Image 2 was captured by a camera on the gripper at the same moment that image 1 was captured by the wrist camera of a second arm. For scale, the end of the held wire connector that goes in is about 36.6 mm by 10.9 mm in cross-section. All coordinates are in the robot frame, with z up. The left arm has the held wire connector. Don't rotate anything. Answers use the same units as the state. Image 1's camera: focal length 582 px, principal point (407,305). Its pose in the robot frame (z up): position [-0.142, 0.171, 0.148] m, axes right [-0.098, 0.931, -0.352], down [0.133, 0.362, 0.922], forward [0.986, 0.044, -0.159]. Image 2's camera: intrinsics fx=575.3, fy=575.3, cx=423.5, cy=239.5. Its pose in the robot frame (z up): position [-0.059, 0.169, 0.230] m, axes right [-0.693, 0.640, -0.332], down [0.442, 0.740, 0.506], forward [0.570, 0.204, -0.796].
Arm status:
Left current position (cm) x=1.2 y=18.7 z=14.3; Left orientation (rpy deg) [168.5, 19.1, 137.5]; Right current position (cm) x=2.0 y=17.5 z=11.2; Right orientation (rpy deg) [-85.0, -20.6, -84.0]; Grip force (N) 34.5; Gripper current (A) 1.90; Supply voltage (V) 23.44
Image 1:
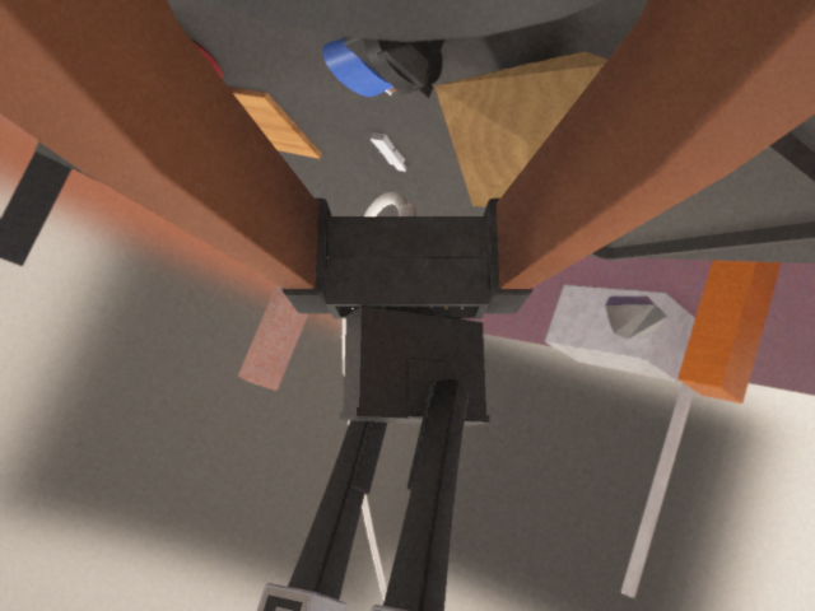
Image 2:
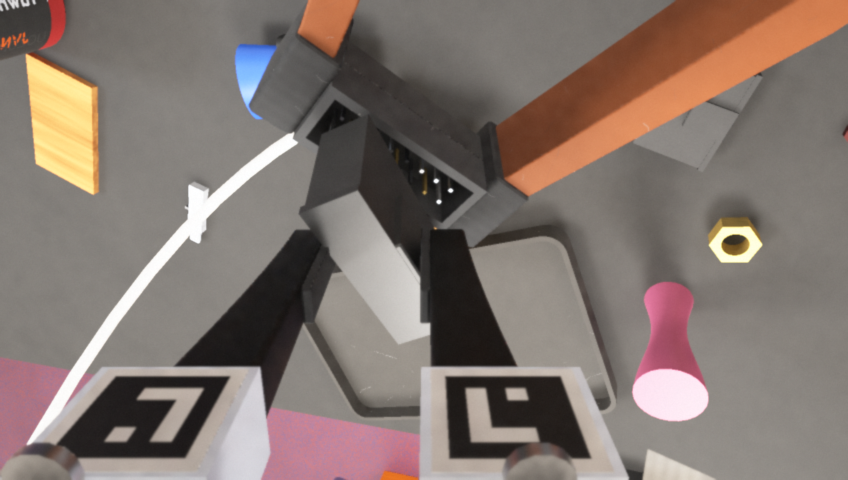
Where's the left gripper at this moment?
x=1.2 y=18.7 z=14.3

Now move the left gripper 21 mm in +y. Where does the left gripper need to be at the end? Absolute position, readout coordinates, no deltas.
x=1.2 y=20.8 z=14.3
